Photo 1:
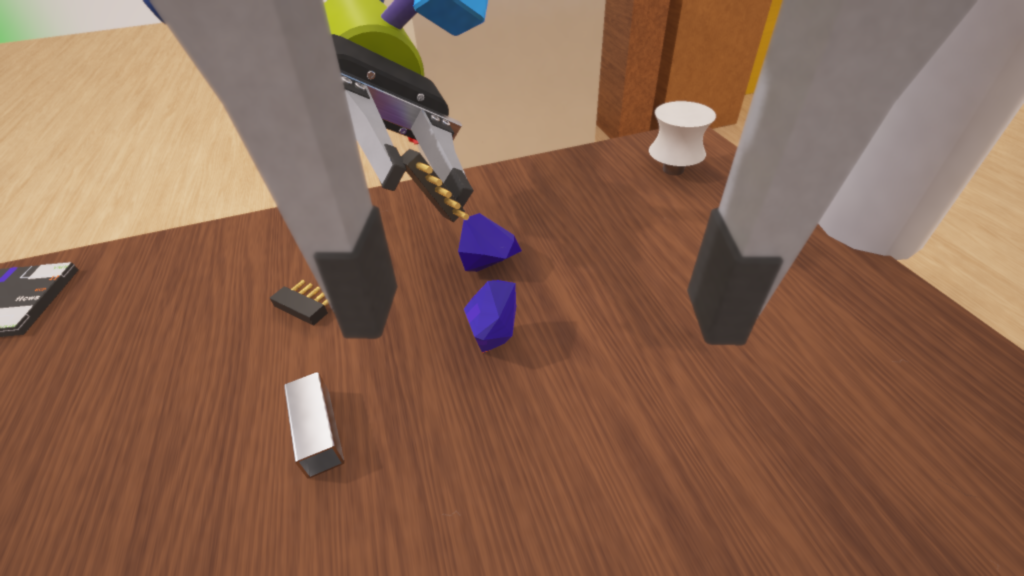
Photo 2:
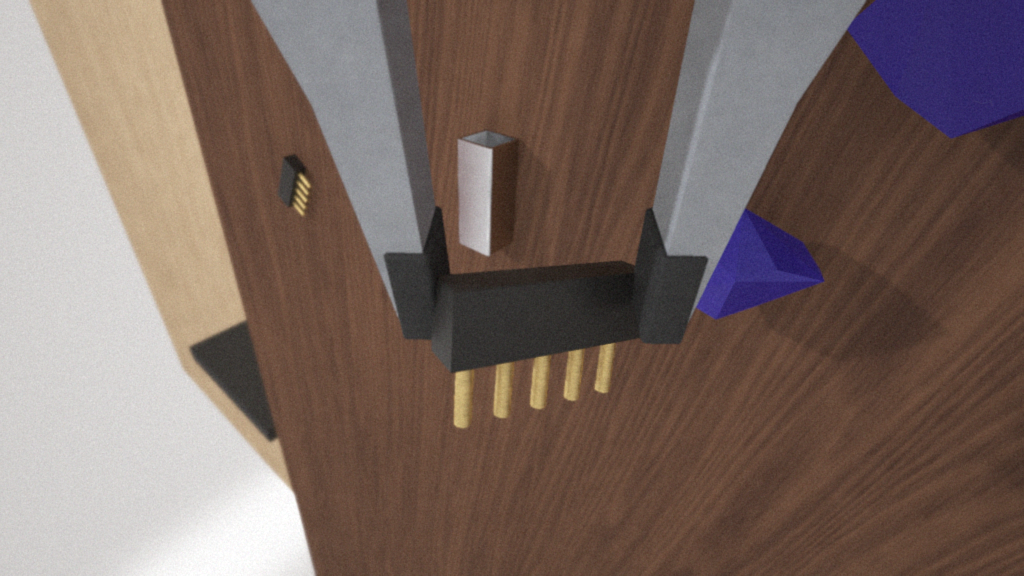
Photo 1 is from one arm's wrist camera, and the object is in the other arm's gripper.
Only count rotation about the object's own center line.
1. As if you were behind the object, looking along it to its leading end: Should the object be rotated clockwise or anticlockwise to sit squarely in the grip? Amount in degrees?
Clockwise, 31°
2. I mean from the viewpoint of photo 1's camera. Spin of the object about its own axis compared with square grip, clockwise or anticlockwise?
Clockwise
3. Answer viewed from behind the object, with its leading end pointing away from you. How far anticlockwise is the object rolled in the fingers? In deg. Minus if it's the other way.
31
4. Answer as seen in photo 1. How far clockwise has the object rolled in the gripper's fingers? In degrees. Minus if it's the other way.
31
